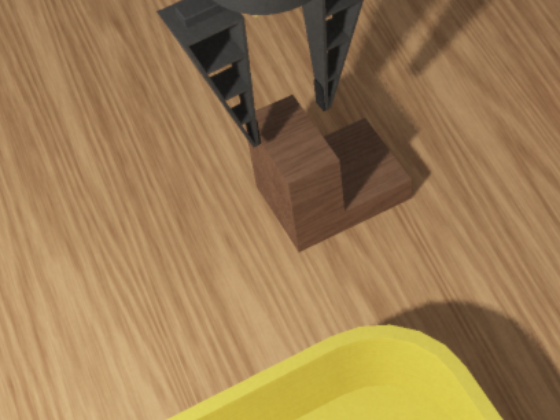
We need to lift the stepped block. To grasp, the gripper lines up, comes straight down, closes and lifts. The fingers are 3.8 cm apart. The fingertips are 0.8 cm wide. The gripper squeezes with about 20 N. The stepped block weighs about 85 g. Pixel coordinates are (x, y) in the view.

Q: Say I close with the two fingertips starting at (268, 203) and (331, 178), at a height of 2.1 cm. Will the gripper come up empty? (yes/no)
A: no
